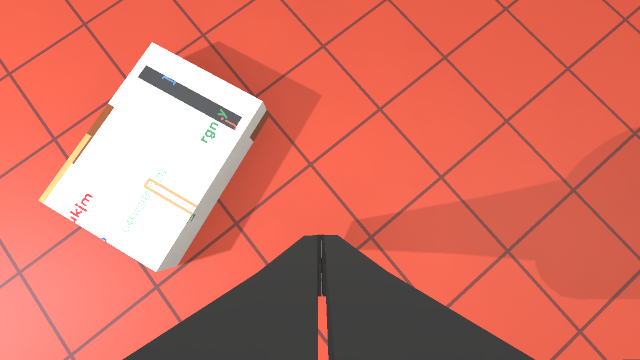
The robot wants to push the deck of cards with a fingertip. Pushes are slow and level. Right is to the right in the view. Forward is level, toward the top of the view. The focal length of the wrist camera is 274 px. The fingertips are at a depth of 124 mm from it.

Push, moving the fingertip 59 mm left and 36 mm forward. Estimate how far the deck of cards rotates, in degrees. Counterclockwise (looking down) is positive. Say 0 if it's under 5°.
0

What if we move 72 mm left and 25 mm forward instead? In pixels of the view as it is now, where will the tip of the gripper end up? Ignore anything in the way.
(166, 191)

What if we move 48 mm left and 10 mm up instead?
(206, 248)

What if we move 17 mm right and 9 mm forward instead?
(359, 226)

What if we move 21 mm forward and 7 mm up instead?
(321, 200)

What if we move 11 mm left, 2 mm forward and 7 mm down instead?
(298, 241)
